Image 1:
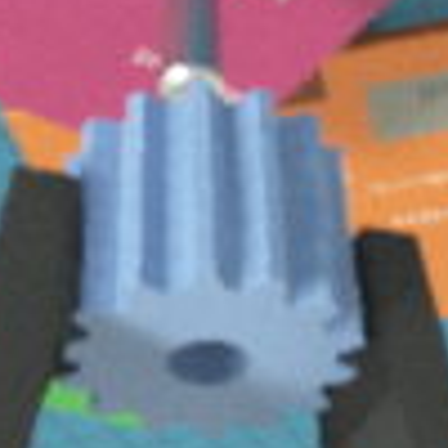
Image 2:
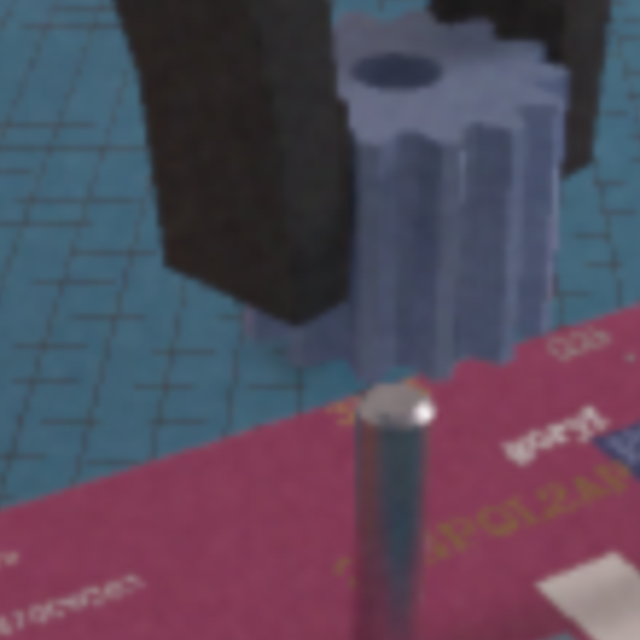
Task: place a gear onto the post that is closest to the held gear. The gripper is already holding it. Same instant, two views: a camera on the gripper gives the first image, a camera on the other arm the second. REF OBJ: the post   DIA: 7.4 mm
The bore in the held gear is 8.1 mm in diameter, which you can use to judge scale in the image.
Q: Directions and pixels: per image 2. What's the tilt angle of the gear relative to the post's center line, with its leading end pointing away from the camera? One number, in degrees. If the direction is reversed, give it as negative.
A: 0
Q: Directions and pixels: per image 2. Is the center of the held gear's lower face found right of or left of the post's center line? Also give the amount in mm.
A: left, 0.4 mm
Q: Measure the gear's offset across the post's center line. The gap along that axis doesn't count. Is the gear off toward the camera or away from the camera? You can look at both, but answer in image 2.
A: toward the camera
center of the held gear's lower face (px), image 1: [203, 175]
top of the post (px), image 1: [191, 94]
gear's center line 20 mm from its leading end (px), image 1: [207, 339]
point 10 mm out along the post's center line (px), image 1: [192, 162]
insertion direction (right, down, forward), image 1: [-0.03, -0.72, 0.70]
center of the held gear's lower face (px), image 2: [393, 297]
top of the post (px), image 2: [394, 399]
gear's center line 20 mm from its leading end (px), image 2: [396, 99]
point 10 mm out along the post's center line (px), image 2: [397, 308]
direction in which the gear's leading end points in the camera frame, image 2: [0.07, 0.82, 0.57]
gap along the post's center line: 11.8 mm
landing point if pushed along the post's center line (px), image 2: [390, 405]
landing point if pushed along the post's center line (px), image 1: [201, 93]
